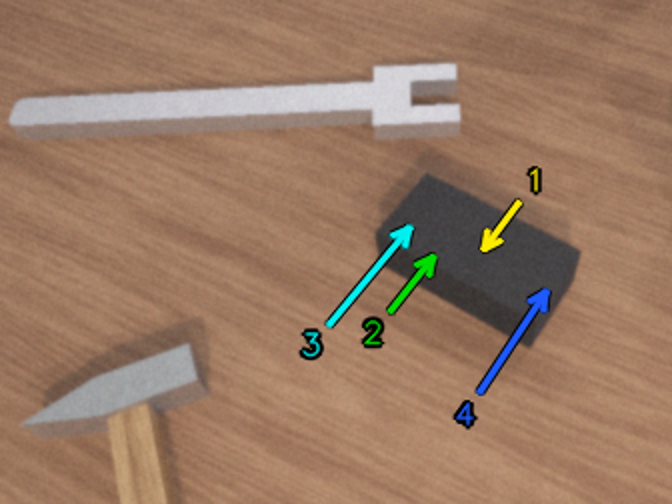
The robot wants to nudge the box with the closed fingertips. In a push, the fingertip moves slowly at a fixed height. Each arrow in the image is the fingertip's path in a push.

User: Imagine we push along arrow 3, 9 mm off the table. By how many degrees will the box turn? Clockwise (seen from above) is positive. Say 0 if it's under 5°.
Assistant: 32
